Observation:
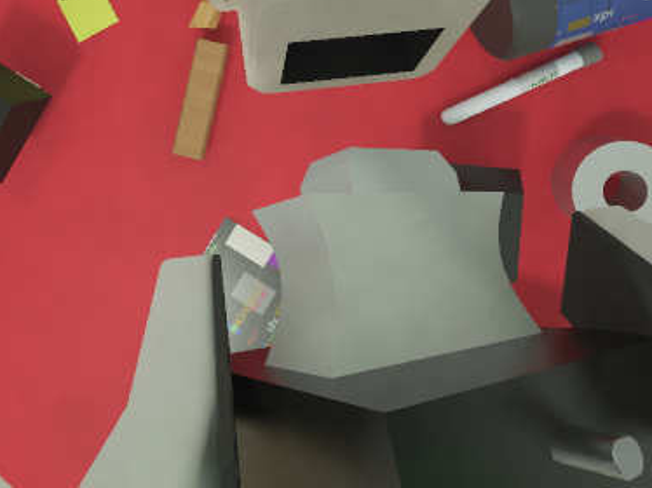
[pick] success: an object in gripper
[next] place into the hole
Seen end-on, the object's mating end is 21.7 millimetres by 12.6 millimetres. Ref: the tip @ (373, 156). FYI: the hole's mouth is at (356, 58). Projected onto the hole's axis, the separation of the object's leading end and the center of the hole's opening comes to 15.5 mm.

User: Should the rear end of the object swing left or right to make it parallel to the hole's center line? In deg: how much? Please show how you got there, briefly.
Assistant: Tip at (373, 156)
30 mm back along its center line: (411, 366)
If it were straight, that would be at (423, 367)
The difference has a component of 11.6 px left
At about 7.34 px/mm, that's 11.6 / 7.34 = 1.6 mm
Its rear end leans asin(1.6 / 30) = 3° that way, so its tip points right
Answer: right, 3°
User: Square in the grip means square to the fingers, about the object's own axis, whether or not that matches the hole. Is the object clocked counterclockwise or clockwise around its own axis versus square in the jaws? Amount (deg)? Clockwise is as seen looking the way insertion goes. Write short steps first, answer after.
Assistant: Across its tip, its midline runs from (329, 155) to (414, 158)
Square in the fingers, that would run from (319, 161) to (427, 152)
So it's rolled about 26° clockwise
Answer: clockwise, 26°
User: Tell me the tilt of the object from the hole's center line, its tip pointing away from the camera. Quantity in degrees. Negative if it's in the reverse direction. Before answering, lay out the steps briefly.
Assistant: Tip at (373, 156)
30 mm back along its center line: (411, 366)
If it were straight, that would be at (423, 367)
The difference has a component of 1.5 px farther from the camera
At about 0.92 px/mm, that's 1.5 / 0.92 = 1.6 mm
Its rear end leans asin(1.6 / 30) = 3° that way, so its tip points closer to the camera
Answer: -3
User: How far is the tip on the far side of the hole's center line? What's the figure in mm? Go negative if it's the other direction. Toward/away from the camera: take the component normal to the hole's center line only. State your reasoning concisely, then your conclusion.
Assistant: Tip at (373, 156), hole at (356, 58)
Gap along the axis ≈ 15.5 mm
Pushed straight in, it lands at (353, 71)
Its miss has a component of 12.4 px farther from the camera
Scale that way ≈ 2.36 px/mm
Offset = 12.4 / 2.36 = 5.3 mm
Answer: 5.3
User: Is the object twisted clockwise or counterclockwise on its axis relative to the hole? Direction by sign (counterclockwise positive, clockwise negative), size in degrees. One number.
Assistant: -26
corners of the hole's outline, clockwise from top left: (288, 42), (445, 27), (413, 71), (279, 84)
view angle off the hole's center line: 65°
